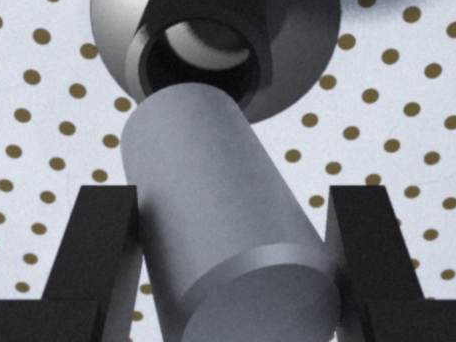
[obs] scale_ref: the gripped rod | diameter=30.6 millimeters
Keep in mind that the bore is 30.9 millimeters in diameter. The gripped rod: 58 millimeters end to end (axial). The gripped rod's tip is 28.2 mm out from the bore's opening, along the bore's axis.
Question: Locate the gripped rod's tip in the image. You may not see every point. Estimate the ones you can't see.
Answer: (182, 135)
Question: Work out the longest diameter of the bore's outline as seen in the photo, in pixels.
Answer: 108 px
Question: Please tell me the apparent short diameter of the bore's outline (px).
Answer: 96 px
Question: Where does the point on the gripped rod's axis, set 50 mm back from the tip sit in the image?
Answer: (247, 291)
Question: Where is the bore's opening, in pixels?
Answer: (199, 73)
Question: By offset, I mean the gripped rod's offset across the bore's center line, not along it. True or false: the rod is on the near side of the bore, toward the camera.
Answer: False
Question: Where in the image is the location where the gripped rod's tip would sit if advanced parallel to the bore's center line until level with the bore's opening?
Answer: (190, 82)
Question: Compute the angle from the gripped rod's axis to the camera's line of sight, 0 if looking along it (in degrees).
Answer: 34°
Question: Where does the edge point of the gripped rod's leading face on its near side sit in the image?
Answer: (187, 87)
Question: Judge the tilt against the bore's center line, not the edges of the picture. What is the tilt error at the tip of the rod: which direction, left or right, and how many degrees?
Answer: Left, 17°
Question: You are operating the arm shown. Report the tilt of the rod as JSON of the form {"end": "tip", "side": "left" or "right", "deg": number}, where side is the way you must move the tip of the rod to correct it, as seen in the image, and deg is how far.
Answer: {"end": "tip", "side": "right", "deg": 17}
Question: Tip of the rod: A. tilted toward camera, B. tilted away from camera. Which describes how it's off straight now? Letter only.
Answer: B
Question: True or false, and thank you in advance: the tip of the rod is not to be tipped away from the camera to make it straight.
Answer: True
